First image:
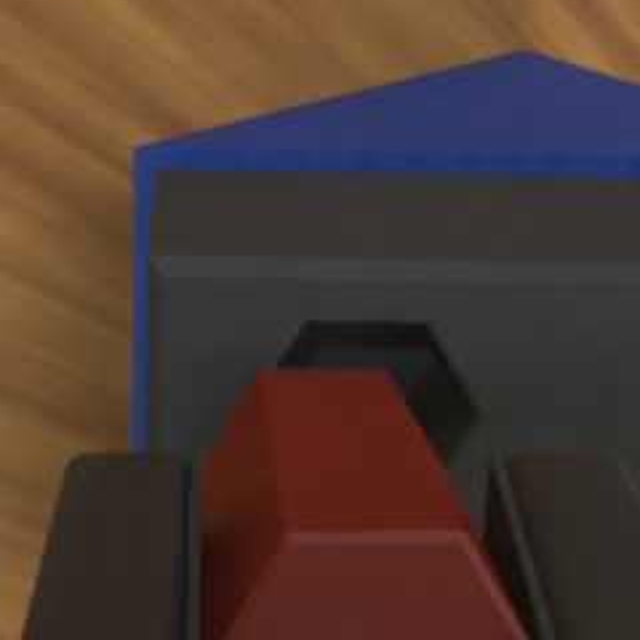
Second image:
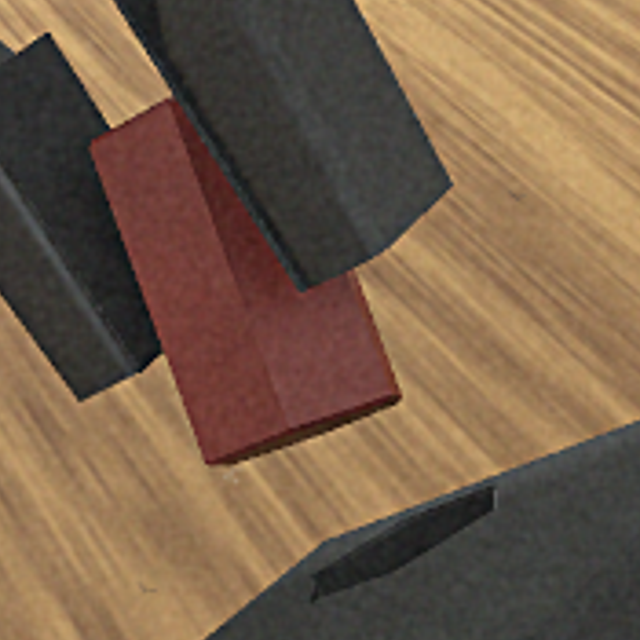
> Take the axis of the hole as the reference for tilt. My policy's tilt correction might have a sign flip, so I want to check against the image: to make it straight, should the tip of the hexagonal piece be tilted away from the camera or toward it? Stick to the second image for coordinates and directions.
The tip should be tilted away from the camera.

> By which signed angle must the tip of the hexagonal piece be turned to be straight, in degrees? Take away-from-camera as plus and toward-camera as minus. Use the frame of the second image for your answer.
+10°

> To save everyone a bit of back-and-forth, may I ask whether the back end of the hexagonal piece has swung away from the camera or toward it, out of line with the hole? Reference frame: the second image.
Away

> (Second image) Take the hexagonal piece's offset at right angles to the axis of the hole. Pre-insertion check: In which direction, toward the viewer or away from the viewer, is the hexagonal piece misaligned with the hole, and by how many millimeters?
Away from the viewer, 4.6 mm

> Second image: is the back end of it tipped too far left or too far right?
right

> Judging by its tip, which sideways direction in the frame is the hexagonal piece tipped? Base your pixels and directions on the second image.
Left

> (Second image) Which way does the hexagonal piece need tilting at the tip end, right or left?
Right

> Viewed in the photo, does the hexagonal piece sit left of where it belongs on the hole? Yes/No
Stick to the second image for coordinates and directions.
Yes

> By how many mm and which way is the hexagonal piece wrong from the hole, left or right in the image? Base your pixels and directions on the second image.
2.6 mm left

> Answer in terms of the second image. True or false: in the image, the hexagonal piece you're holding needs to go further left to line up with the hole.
False
